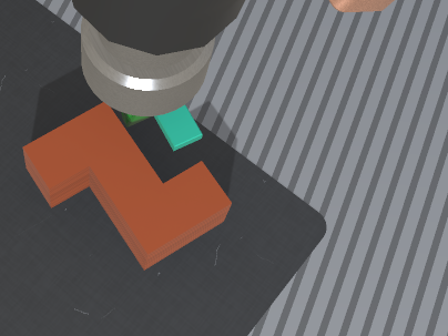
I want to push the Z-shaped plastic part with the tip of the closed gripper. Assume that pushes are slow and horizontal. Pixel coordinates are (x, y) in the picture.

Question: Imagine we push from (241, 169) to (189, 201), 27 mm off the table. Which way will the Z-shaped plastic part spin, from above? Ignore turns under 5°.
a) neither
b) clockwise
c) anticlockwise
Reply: b
